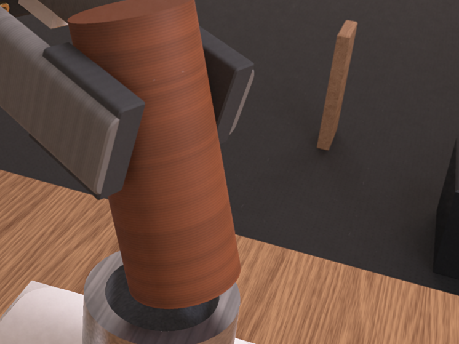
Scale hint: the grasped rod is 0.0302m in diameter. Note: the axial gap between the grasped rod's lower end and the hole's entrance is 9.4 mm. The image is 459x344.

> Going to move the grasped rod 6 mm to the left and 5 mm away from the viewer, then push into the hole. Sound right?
No. Tilt the grasped rod's upper end 15.2° to the right and 6.9° toward the viewer, pivoting on its tip. Then make that move, and push it straight in.
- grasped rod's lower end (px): (184, 275)
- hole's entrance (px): (162, 290)
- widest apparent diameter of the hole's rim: 114 px
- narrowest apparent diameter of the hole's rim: 74 px
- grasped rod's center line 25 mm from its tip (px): (167, 190)
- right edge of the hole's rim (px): (219, 296)
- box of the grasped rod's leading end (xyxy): [128, 246, 240, 308]
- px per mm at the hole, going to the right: 3.6
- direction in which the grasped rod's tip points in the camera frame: [0.17, 0.94, 0.29]
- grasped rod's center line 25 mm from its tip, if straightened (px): (193, 195)
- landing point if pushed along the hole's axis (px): (181, 303)
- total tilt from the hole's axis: 16.7°
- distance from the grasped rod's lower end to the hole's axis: 7 mm
